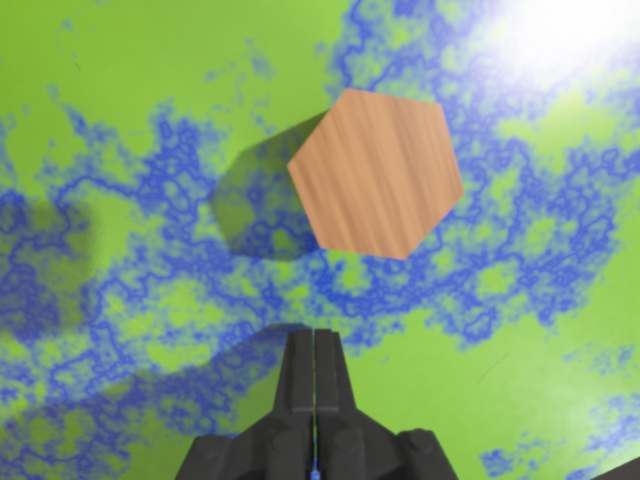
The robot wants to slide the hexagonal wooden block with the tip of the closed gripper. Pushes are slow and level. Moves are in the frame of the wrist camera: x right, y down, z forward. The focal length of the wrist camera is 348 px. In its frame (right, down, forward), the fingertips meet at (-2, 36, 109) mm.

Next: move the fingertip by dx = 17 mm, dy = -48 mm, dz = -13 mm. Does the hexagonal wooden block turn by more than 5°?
Yes
